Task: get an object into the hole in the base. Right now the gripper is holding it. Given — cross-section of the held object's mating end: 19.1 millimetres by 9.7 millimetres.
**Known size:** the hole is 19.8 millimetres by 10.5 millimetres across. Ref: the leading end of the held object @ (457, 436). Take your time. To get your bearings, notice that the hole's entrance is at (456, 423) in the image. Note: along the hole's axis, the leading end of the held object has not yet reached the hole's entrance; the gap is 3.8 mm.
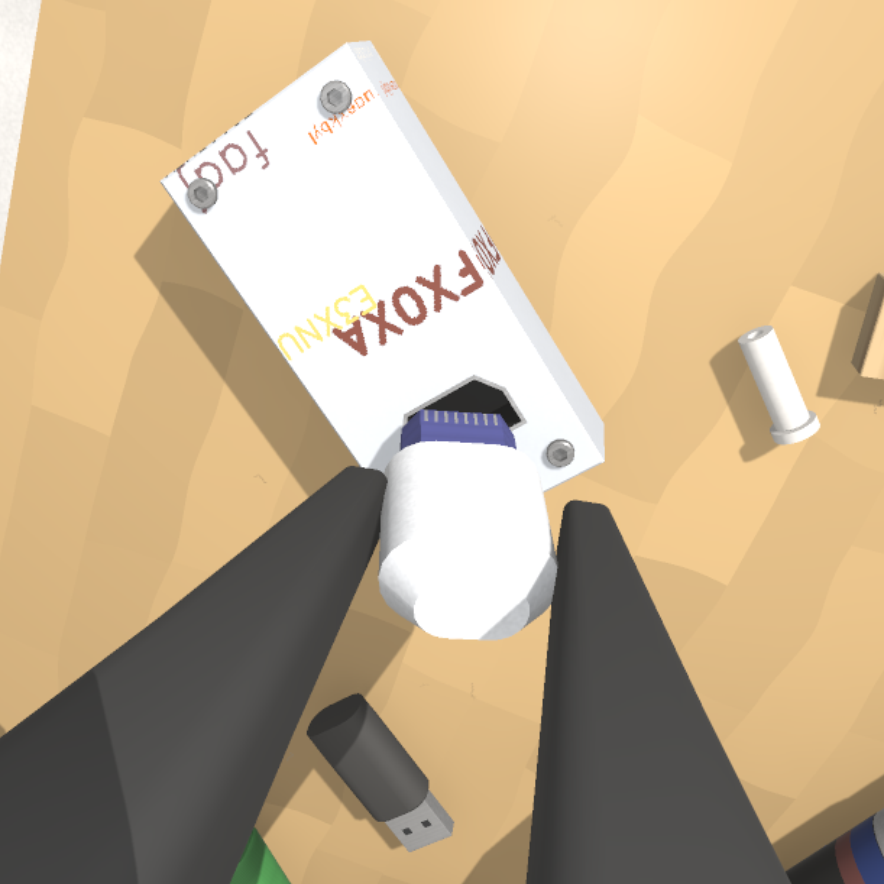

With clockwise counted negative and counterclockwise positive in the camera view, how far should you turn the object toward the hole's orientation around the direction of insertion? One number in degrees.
+38°

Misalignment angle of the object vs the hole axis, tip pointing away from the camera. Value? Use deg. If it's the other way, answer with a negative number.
-6

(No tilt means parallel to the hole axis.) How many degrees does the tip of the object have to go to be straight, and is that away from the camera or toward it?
6°, away from the camera

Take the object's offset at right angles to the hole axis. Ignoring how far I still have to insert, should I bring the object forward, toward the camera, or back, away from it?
I should bring it forward.

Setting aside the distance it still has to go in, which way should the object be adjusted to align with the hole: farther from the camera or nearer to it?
Nearer

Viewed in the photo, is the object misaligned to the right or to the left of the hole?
Right

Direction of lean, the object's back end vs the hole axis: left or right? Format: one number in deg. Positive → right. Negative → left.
+12

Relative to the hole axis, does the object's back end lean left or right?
Right
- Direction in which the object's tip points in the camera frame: [-0.02, -0.54, 0.84]
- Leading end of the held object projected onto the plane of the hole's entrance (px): (460, 428)
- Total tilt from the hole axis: 13°
